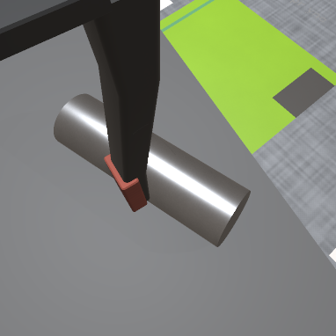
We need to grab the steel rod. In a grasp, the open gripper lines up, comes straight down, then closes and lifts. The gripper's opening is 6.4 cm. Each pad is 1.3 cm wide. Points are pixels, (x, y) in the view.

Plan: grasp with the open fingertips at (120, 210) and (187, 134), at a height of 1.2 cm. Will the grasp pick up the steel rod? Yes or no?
Yes
